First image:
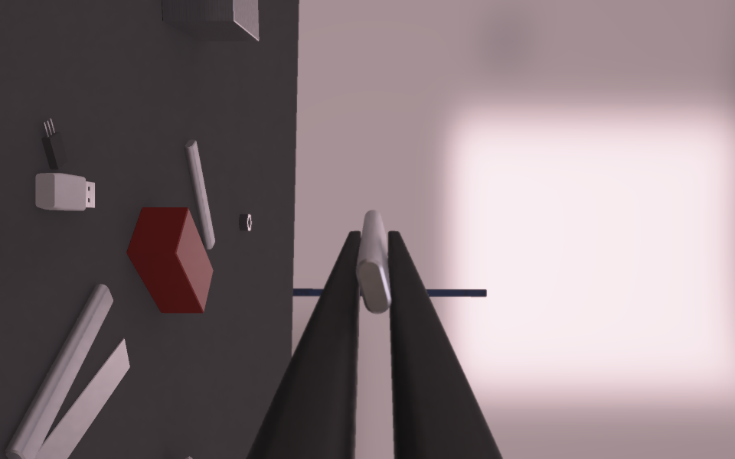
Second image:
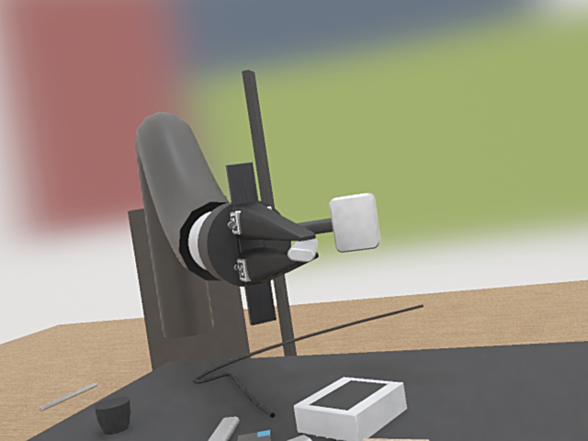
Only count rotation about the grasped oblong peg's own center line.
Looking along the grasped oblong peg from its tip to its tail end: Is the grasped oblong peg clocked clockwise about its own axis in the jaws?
yes
